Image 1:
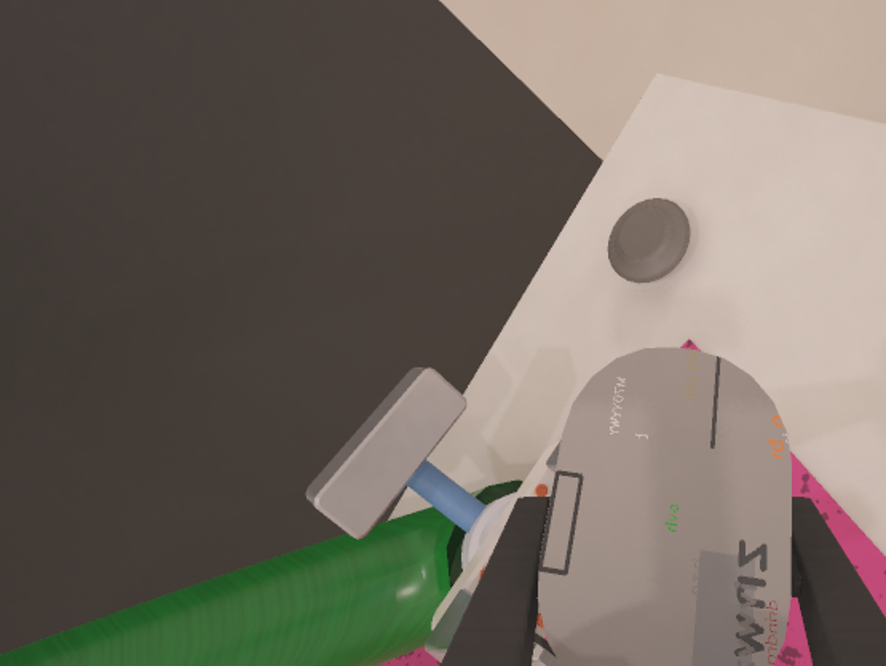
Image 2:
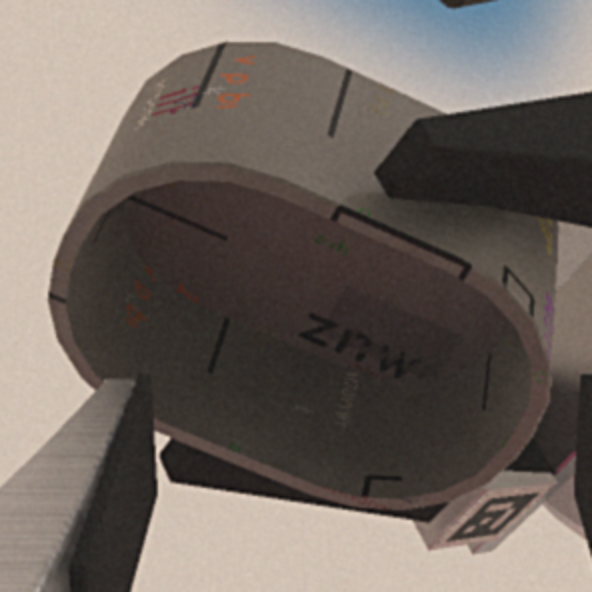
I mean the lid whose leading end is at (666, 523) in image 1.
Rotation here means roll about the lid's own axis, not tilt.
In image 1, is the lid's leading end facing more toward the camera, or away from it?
Away
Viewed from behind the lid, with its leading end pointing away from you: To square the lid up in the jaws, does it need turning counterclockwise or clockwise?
Counterclockwise
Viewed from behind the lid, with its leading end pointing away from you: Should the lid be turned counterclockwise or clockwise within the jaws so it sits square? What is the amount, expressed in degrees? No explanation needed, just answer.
8° counterclockwise
